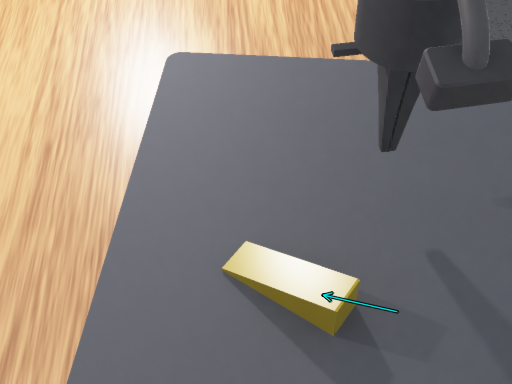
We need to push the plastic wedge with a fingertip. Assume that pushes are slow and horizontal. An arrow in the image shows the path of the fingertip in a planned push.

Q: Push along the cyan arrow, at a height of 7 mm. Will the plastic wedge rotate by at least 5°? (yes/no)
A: no
